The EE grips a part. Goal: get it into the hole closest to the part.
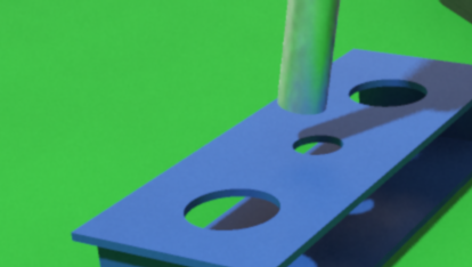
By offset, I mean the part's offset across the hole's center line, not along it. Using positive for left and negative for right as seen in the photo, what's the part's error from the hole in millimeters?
+2.6 mm
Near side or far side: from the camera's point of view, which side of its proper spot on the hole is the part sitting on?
Far side
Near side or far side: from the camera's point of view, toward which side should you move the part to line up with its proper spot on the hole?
Near side
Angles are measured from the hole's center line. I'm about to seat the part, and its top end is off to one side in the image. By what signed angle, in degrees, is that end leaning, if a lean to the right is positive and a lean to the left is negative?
10°
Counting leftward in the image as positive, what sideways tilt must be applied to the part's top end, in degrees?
10°
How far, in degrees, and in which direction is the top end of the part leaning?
10° to the right
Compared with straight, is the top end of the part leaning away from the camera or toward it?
Toward
